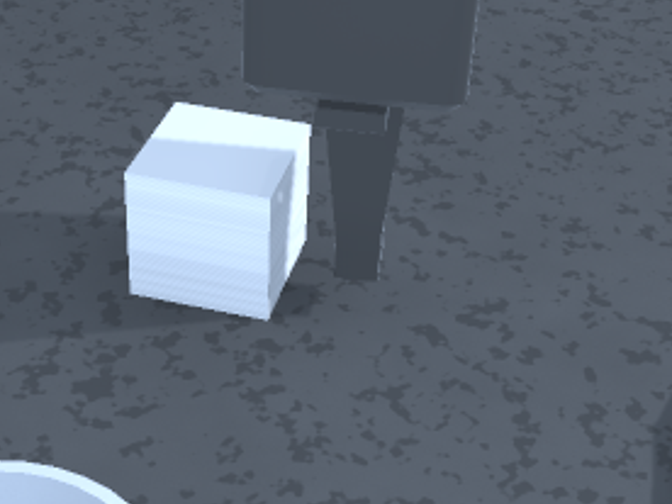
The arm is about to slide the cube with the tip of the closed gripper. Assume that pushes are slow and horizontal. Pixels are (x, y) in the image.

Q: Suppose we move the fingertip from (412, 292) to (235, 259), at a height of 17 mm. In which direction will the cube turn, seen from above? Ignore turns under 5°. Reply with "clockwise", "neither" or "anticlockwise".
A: clockwise
